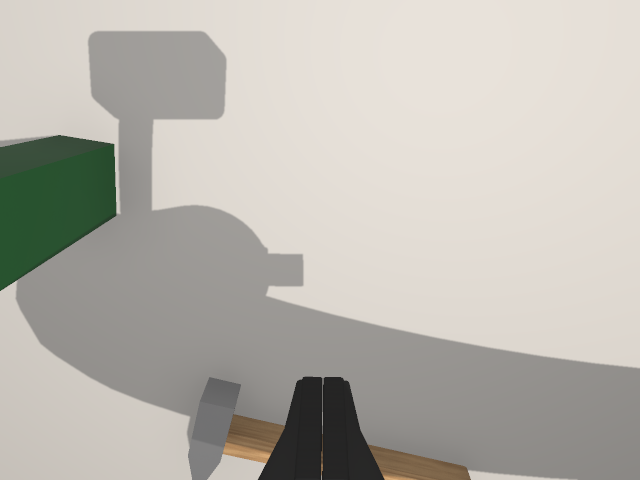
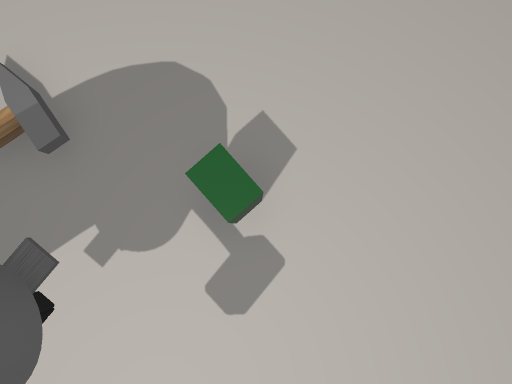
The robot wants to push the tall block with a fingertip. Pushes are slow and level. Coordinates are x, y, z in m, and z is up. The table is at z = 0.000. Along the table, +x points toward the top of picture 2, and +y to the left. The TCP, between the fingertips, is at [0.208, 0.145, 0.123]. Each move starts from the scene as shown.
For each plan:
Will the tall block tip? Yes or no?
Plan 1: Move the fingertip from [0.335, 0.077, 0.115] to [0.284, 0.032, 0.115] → Yes
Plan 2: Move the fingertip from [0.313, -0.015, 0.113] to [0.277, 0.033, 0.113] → Yes
